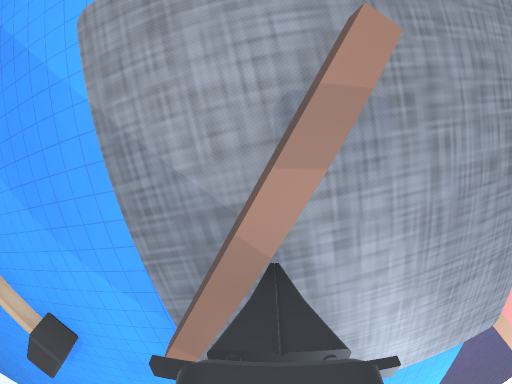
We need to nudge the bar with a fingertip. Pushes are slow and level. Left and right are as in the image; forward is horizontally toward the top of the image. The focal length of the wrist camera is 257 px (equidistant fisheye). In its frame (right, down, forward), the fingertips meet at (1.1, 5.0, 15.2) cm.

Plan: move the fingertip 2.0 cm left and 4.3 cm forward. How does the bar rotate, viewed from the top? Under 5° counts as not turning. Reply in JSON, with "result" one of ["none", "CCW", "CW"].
{"result": "none"}

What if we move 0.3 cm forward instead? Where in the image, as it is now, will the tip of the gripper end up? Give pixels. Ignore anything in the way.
(273, 269)

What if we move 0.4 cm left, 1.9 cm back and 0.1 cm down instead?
(267, 295)
